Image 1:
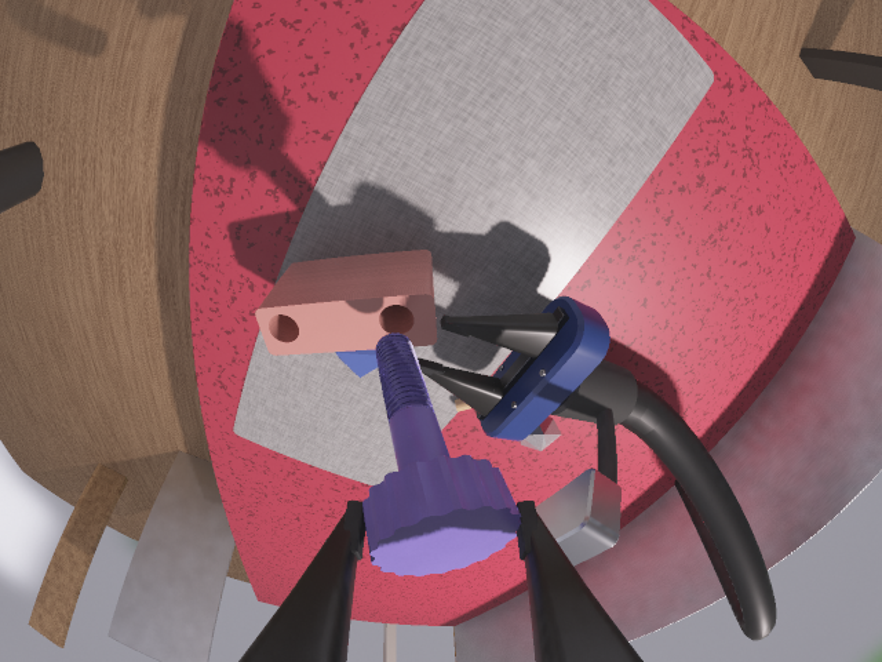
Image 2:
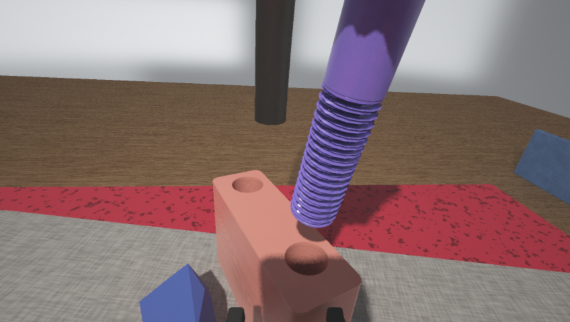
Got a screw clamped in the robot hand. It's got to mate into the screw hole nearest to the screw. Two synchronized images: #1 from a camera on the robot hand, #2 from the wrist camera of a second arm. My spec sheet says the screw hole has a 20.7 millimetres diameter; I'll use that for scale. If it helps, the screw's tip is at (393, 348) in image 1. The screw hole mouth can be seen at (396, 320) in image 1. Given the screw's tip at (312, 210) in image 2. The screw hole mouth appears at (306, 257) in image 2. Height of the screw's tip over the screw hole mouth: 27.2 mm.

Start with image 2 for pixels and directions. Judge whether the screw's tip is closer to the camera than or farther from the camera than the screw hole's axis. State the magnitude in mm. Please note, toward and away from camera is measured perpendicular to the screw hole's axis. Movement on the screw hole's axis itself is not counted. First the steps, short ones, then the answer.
Image 2: tip at (312, 210), screw hole at (306, 257)
Image 1: tip at (393, 348), screw hole at (396, 320)
Let g be the gap along the axis, d the offset away from image 2's camera, and s the offset to the right in image 2
s ≈ -0.2 mm
In image 2 it looks 19.0 mm out along the axis: 0.71 g + 0.71 d = 19.0
In image 1 it looks 14.6 mm out along the axis: 0.53 g - 0.38 d - 0.76 s = 14.6
Solving: g = 27.1 mm, d = -0.3 mm
=> closer, 0.3 mm
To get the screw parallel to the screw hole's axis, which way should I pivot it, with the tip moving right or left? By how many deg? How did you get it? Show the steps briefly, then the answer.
Tip at (312, 210)
50 mm back along its center line: (349, 101)
If it were straight, that would be at (328, 91)
The difference has a component of 21.1 px right
At about 3.08 px/mm, that's 21.1 / 3.08 = 6.9 mm
Its back end leans asin(6.9 / 50) = 8° that way, so its tip points left
=> right, 8 degrees
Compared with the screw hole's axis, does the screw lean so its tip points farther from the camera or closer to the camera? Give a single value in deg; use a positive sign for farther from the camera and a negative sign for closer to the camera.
+8
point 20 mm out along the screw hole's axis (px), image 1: (394, 339)
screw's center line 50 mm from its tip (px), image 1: (411, 415)
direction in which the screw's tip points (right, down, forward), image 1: [-0.24, -0.51, 0.82]
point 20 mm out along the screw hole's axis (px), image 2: (311, 223)
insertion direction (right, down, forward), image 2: [-0.06, 0.89, 0.45]
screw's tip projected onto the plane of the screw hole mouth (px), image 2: (306, 257)
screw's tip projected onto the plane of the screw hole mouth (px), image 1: (396, 320)
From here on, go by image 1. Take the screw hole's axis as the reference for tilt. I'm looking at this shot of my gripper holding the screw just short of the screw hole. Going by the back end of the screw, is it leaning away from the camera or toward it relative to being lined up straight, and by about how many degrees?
Toward the camera, 3°
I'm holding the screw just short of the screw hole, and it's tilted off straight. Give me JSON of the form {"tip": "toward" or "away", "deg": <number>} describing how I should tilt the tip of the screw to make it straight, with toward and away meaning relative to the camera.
{"tip": "toward", "deg": 3}
